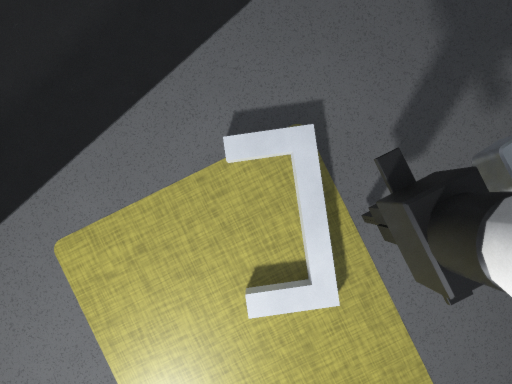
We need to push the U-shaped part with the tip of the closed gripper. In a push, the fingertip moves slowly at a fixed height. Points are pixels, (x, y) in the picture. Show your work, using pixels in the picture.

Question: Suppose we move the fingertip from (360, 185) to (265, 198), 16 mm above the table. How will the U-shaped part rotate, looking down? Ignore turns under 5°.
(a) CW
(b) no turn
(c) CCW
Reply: Center of mass: (294, 218)
Looking along the push, its line passes 22 mm right of the center of mass.
Pushing on the right turns it counterclockwise.
Answer: c
